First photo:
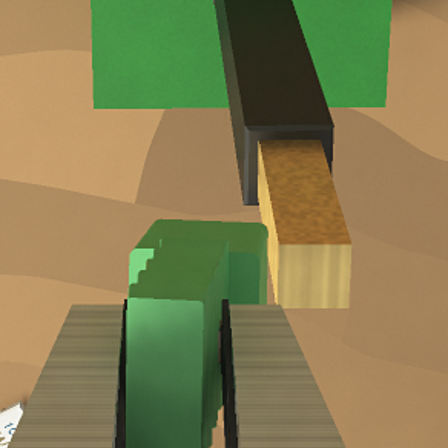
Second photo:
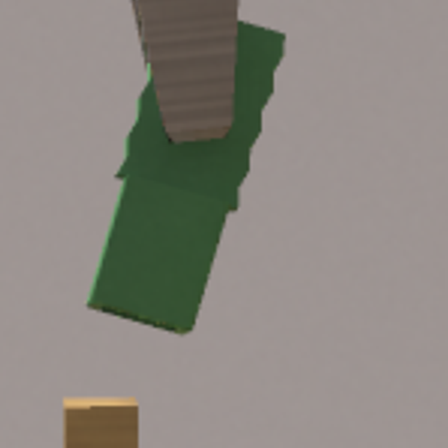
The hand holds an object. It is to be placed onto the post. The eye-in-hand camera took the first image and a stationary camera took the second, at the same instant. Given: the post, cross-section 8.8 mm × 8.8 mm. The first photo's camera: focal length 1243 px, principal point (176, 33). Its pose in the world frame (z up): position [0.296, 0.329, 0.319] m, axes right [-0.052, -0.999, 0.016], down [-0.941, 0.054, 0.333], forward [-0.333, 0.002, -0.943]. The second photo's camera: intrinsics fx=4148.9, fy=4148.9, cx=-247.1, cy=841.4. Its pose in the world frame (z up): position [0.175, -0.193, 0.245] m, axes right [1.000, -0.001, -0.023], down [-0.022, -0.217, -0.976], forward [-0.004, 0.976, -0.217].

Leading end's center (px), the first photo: (209, 278)
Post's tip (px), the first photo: (314, 276)
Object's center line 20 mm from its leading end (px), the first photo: (189, 325)
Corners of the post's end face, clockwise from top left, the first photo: (278, 245), (351, 244), (348, 308), (276, 308)
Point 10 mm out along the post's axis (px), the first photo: (324, 322)
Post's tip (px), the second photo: (100, 402)
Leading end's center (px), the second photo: (138, 319)
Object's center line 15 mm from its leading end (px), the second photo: (172, 203)
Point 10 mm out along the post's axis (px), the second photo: (100, 320)
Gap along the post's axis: 8.8 mm
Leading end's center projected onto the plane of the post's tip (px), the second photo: (138, 389)
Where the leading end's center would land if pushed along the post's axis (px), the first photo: (206, 240)
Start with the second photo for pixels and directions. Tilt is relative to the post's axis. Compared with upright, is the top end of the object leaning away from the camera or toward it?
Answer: away
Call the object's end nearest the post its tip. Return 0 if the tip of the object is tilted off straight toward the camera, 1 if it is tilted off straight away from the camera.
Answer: 0
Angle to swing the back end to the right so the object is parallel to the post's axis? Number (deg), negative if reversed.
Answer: -16.9
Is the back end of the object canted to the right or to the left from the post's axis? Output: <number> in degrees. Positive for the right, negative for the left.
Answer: 16.9
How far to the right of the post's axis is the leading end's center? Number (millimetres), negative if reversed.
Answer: 4.7
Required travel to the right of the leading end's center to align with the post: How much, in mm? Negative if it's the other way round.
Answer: -4.7
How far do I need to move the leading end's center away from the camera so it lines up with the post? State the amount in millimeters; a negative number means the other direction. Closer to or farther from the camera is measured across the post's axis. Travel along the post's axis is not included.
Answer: -13.4
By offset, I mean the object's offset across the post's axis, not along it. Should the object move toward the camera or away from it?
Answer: toward
